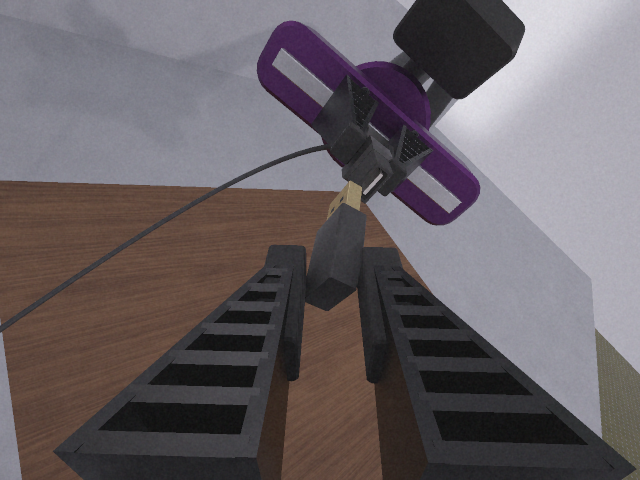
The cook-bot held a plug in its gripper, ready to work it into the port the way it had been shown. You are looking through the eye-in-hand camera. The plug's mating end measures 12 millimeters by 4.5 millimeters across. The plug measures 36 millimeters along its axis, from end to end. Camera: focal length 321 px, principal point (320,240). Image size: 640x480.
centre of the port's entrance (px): (371,184)
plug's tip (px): (345,195)
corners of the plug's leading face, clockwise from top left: (350,179), (362,187), (341,210), (329,204)
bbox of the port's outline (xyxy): [354, 166, 388, 200]
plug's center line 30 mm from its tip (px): (332,274)
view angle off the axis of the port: 27 deg
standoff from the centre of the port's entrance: 17.3 mm
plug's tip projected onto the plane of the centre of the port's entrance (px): (343,173)
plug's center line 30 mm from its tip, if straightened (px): (351,256)

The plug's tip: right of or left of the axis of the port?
left

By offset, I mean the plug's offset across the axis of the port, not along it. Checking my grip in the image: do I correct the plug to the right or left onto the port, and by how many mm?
Right, 8.9 mm

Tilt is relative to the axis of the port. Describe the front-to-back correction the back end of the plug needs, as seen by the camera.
Leaning toward the camera

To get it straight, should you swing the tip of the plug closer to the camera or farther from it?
farther

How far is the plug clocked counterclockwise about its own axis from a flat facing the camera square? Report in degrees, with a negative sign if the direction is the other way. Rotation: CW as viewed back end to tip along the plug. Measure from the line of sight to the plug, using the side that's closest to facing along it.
-25

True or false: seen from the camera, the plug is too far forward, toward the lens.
True

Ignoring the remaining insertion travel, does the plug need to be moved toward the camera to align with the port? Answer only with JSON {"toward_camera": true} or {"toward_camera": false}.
{"toward_camera": false}

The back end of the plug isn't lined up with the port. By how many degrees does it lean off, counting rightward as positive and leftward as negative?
-11°

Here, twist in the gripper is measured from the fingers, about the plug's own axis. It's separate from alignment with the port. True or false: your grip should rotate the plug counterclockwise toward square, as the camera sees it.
True

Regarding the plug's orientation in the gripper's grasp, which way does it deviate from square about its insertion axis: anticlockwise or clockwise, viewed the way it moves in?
Clockwise
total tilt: 15 deg
